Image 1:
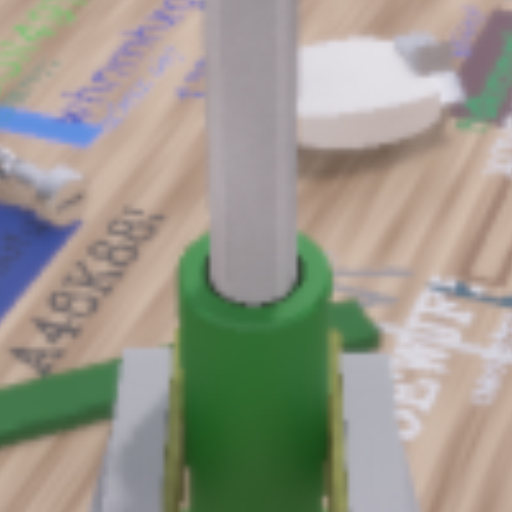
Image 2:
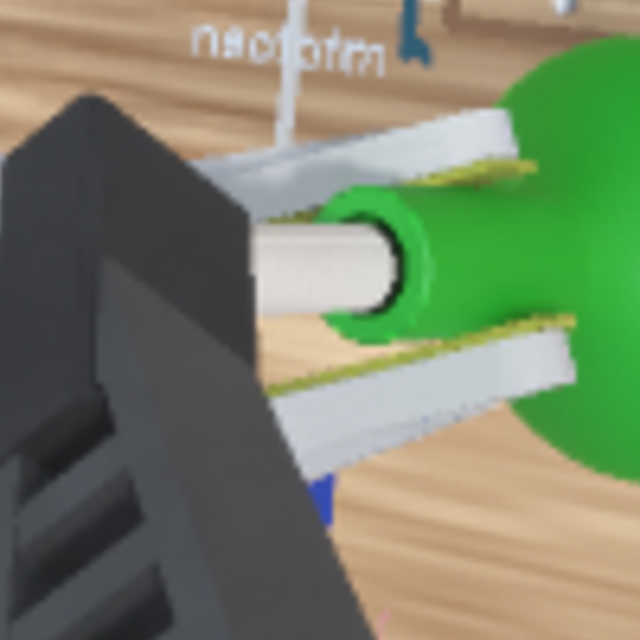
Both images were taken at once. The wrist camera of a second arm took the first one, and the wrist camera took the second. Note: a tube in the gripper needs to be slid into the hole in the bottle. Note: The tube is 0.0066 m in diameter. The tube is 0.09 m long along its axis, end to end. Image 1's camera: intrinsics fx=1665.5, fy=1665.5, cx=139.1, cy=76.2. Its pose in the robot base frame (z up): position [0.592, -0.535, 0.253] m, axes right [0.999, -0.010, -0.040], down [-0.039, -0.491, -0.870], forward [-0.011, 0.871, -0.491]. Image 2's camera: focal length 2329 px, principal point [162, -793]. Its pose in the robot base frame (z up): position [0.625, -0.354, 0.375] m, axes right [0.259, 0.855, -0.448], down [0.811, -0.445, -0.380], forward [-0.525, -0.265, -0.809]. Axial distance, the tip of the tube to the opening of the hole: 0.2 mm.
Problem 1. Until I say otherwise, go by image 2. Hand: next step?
It's lined up and straight, so slide it straight in.
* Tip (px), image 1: [253, 273]
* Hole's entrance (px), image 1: [253, 270]
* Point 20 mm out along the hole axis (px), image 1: [251, 64]
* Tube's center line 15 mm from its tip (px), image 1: [251, 122]
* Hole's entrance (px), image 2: [364, 264]
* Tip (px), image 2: [358, 265]
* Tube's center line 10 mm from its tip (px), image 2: [296, 268]
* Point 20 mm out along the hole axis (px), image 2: [234, 269]
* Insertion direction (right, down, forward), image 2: [0.56, 0.33, 0.76]
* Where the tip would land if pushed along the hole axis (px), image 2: [359, 265]
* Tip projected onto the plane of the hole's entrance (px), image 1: [253, 274]
